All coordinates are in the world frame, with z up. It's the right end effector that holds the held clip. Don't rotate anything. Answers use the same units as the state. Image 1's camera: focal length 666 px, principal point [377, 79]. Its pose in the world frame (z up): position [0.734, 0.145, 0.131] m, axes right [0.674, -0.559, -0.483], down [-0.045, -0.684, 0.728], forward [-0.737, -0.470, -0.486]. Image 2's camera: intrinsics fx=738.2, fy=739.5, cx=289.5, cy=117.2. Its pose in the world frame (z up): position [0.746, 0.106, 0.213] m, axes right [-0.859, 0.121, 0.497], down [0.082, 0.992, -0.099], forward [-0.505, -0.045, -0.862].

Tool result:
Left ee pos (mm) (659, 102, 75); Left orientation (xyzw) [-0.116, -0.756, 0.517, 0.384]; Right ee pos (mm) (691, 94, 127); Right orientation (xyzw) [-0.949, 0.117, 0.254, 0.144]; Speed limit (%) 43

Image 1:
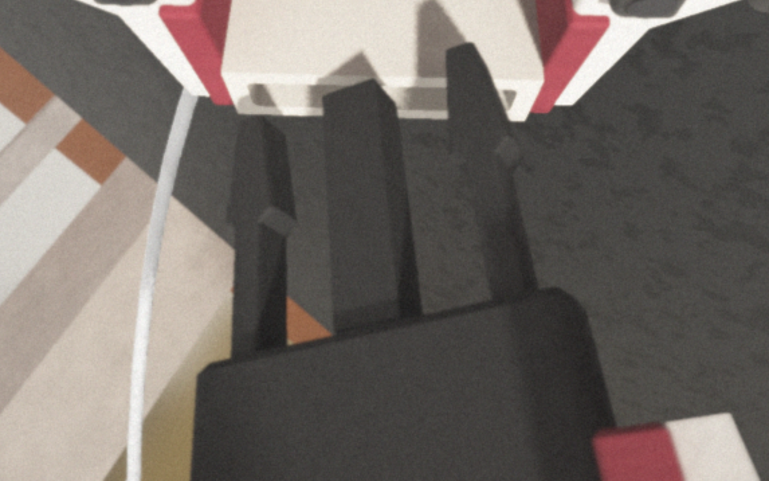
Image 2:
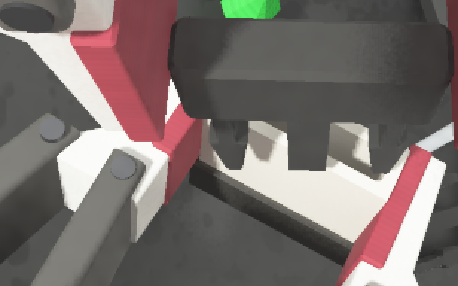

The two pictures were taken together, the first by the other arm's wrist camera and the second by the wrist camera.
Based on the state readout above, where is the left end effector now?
(659, 102, 75)
